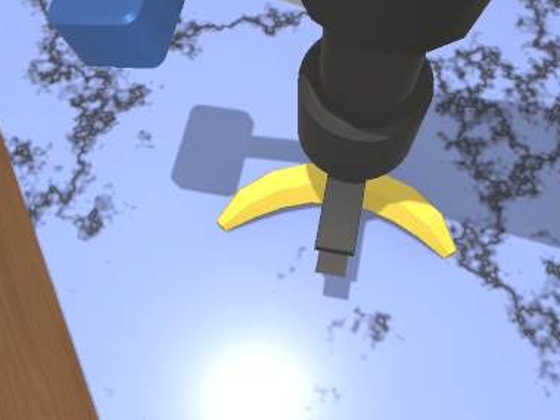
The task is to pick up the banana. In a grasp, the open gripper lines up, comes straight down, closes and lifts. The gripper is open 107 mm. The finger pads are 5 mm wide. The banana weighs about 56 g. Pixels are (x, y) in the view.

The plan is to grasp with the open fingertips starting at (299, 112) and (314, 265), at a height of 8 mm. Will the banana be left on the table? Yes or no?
No
